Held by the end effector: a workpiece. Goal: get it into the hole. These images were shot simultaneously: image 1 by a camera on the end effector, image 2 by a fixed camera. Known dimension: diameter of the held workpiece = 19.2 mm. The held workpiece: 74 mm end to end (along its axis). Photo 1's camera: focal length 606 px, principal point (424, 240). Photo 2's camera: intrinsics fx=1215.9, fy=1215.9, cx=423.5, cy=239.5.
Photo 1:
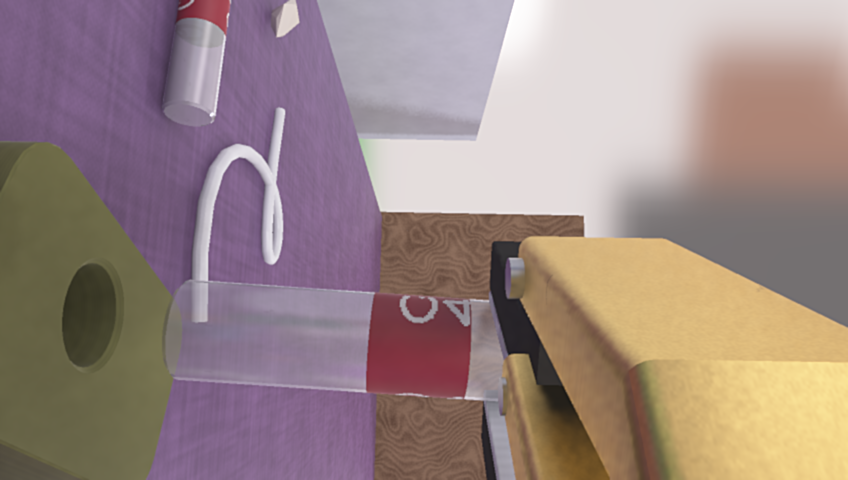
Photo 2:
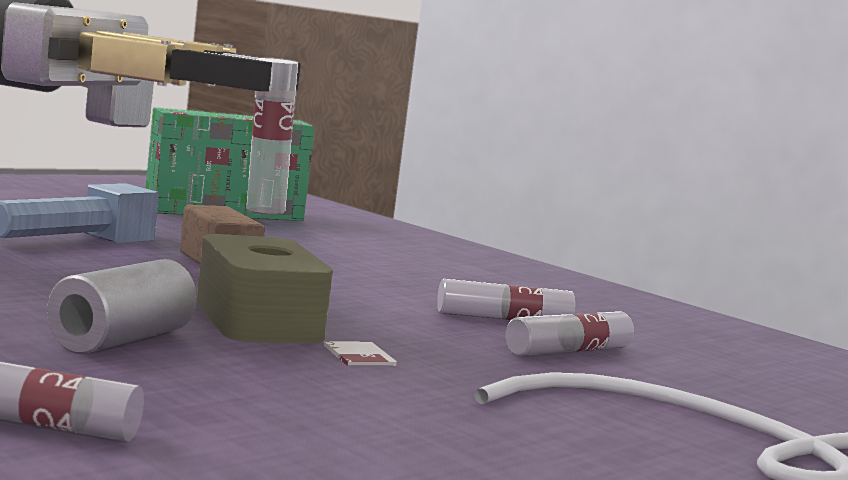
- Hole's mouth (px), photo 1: (96, 314)
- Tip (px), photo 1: (180, 328)
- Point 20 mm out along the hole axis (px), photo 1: (195, 316)
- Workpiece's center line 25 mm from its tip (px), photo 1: (309, 337)
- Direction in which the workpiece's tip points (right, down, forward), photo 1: [-1.00, -0.07, -0.02]
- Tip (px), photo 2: (265, 211)
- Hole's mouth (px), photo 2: (271, 250)
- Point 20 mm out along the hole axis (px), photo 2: (275, 210)
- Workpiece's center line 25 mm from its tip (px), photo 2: (269, 161)
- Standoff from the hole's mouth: 19.0 mm
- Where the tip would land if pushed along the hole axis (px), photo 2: (261, 248)
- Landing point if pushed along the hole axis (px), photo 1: (82, 327)
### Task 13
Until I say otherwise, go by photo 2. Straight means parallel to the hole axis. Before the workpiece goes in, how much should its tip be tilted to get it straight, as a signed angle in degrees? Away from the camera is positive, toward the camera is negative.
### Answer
-2.7°
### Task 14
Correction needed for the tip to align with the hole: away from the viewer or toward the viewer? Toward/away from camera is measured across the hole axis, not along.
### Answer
Toward
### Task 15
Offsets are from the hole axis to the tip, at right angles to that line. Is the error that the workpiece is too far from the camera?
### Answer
Yes
